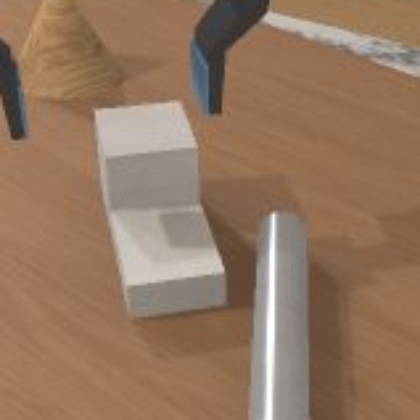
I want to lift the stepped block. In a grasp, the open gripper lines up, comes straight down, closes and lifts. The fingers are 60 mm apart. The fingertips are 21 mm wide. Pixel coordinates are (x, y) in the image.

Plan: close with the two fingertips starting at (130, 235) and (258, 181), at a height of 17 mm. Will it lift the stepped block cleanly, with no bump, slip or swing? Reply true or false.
false
